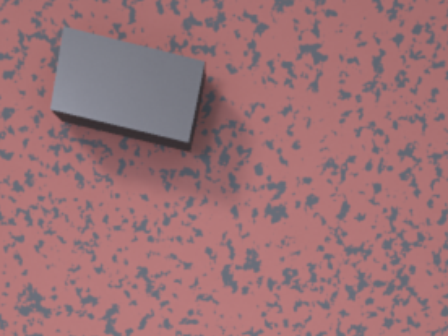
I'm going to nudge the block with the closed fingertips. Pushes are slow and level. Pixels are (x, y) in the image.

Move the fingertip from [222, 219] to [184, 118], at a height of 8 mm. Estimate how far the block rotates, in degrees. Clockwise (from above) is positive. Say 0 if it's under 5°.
-28
